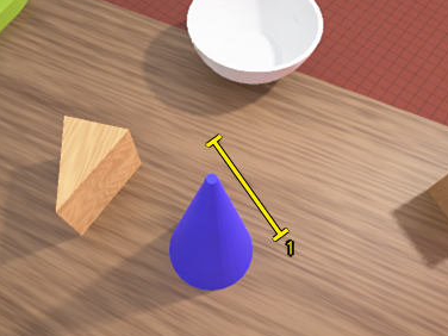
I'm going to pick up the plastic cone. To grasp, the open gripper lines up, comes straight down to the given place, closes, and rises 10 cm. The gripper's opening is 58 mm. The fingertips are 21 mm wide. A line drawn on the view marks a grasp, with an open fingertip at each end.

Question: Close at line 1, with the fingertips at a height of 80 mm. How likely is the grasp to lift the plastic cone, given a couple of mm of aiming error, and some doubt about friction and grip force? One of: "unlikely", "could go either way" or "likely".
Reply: unlikely
